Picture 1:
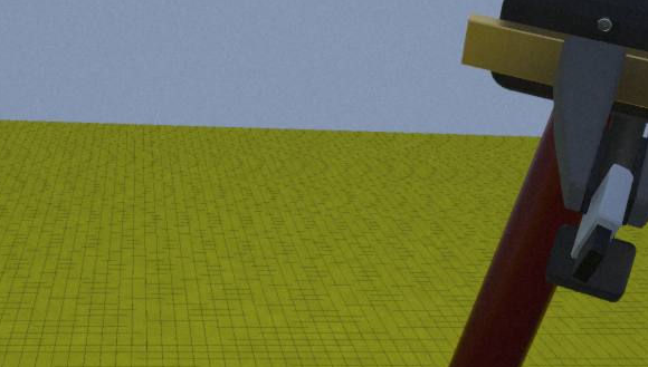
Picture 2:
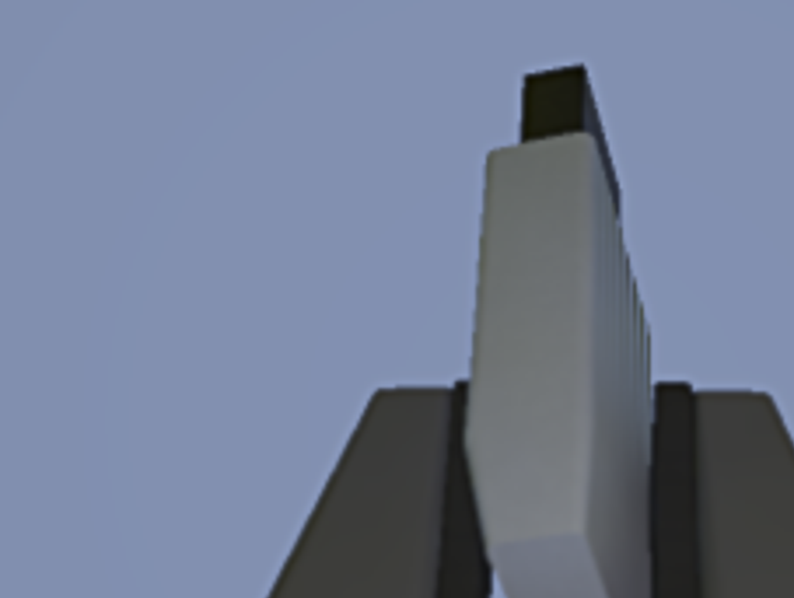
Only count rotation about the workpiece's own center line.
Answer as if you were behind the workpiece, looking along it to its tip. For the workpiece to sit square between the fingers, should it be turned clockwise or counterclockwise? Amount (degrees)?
Clockwise, 13 deg
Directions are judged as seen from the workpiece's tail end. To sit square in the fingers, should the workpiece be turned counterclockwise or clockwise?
Clockwise
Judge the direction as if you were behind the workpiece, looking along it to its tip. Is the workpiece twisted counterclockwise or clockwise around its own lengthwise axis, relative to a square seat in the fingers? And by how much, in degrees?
Counterclockwise, 13 deg
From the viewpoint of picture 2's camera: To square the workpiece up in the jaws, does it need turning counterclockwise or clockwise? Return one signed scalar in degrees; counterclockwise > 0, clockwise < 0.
-13
